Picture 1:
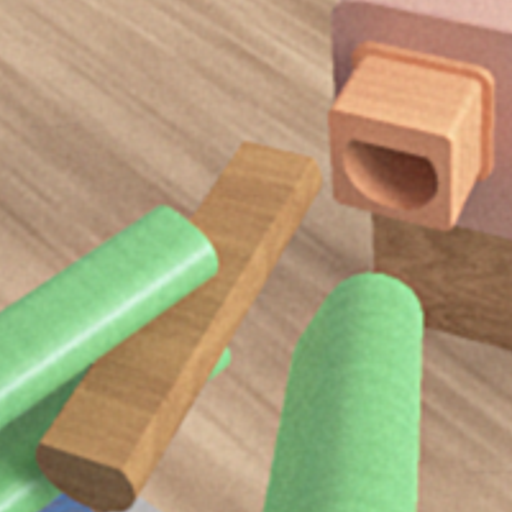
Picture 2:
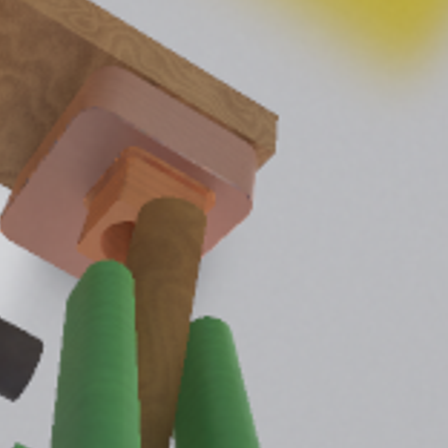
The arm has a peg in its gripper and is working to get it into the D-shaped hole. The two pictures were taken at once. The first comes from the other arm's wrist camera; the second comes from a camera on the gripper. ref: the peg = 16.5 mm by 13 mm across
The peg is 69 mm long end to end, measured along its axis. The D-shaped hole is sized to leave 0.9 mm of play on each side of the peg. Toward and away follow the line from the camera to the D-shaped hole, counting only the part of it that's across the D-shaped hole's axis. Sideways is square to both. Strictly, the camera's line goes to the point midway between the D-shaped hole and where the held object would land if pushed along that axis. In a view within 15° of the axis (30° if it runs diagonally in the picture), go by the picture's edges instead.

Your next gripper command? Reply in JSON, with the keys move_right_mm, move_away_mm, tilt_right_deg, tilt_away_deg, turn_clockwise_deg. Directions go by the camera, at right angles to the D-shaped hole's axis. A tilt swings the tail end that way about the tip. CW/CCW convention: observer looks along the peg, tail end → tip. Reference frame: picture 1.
{"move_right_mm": 17.4, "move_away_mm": -8.0, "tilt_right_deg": 0, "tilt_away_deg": 0, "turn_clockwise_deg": 0}
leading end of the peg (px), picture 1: x=280, y=167
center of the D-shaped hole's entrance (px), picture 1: x=390, y=171
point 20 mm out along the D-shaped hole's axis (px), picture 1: x=348, y=248
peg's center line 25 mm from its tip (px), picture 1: x=218, y=264
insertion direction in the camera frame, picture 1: [0.35, -0.56, 0.75]
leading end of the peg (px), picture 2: x=173, y=223
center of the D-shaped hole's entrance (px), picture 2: x=136, y=248
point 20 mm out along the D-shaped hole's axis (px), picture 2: x=119, y=313
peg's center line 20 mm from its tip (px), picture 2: x=158, y=293
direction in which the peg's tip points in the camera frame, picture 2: [0.23, -0.58, 0.78]
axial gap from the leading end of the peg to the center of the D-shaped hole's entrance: 5.8 mm
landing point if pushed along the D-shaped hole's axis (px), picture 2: x=177, y=205
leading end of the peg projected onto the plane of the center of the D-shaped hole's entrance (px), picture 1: x=293, y=147
